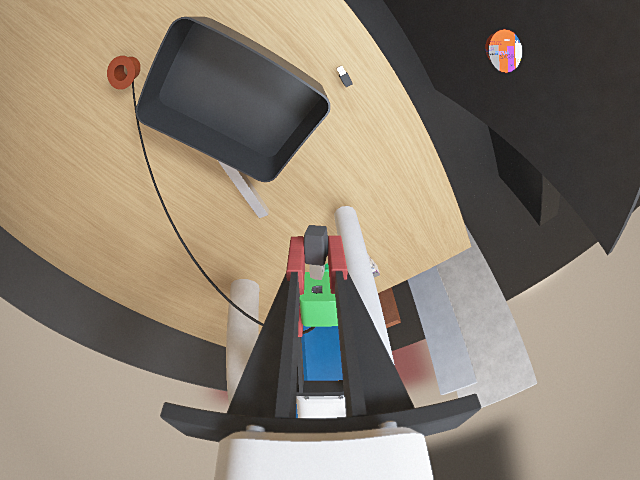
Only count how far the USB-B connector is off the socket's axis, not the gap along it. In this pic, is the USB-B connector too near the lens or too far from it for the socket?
Too near

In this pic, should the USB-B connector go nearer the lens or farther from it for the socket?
Farther

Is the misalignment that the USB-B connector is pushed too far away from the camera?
No
